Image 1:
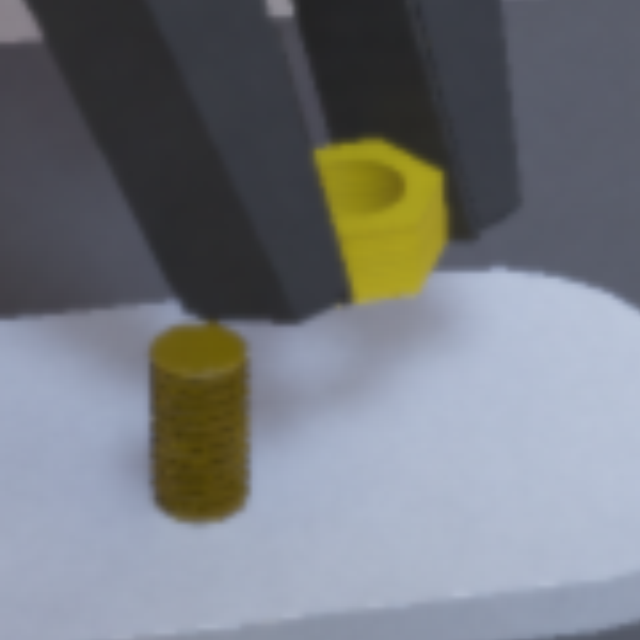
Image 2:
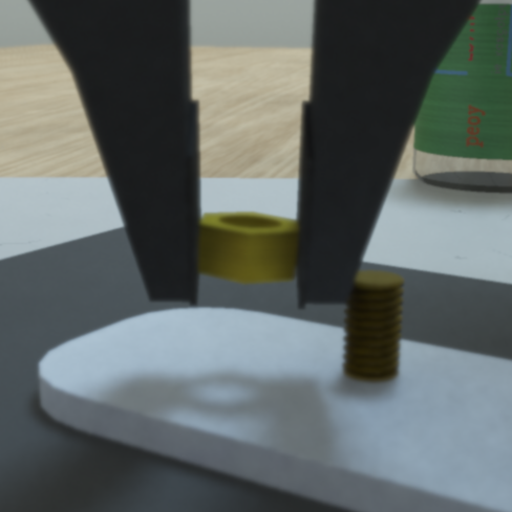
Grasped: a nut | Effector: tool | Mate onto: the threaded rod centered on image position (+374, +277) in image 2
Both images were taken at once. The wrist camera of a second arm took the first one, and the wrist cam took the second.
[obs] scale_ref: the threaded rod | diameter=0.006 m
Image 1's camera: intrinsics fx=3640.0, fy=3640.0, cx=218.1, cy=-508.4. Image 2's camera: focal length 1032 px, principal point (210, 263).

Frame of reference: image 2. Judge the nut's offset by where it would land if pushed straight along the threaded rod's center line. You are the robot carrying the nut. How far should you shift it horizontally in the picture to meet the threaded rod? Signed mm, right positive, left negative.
+12.8 mm
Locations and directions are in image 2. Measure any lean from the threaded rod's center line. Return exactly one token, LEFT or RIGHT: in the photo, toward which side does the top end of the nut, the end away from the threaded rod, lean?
RIGHT
